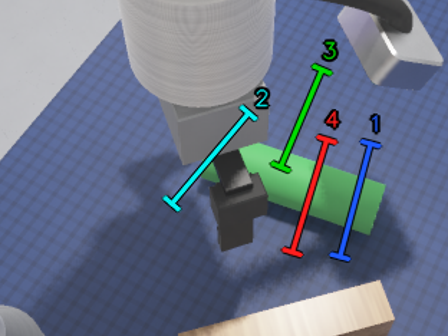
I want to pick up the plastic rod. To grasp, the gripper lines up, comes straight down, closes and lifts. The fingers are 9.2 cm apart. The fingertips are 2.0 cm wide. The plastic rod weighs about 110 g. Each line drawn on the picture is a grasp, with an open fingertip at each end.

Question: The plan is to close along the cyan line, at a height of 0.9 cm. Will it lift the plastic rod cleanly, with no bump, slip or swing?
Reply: Yes.
